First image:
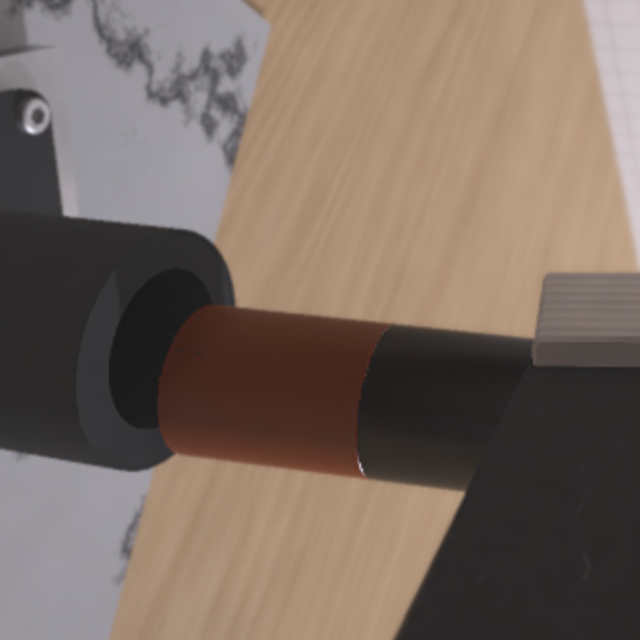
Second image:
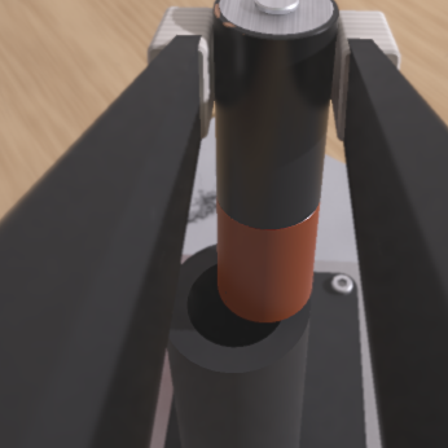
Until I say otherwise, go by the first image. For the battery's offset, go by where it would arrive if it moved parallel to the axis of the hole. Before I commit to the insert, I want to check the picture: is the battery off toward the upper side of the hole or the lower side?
It's off toward the lower side in the picture.
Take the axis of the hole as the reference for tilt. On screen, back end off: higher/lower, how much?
Higher, 2°
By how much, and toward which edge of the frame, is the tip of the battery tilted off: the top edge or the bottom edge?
2° toward the bottom edge
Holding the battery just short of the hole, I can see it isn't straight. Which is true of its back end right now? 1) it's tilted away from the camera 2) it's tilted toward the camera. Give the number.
1
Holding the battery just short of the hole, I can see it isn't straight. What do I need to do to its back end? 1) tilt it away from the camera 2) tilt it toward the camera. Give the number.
2
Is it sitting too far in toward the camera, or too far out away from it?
Too far out away from it
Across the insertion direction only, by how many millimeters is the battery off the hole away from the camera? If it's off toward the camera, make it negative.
+6.0 mm
